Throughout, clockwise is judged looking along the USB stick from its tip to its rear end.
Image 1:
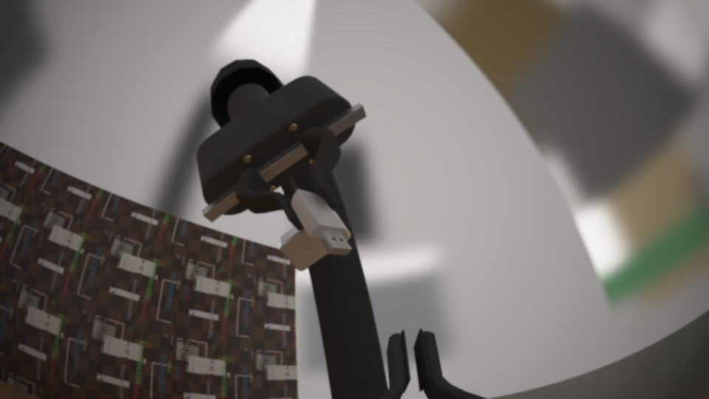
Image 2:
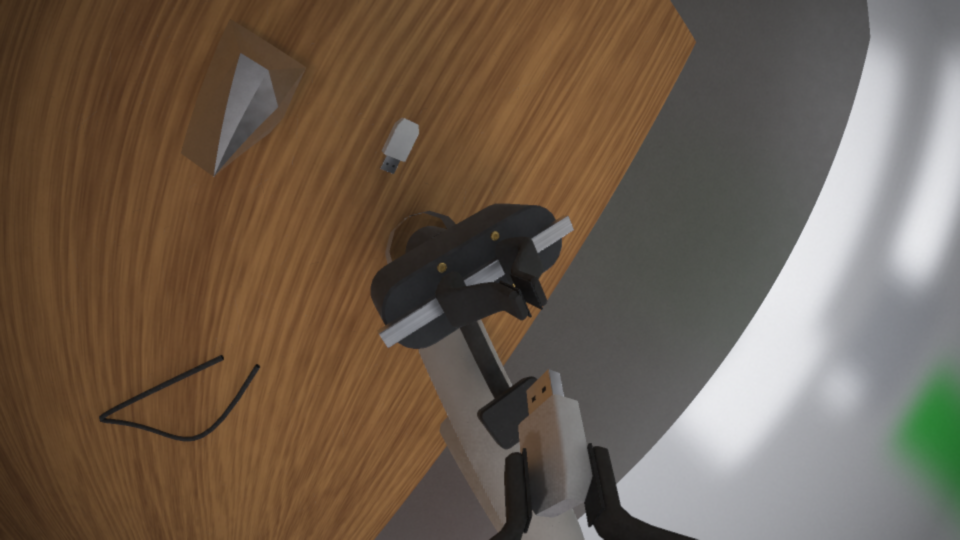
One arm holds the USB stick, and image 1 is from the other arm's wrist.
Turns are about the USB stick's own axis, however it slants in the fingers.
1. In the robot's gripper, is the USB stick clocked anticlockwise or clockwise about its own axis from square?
Anticlockwise

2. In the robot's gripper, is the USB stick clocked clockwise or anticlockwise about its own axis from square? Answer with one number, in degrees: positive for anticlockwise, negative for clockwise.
30
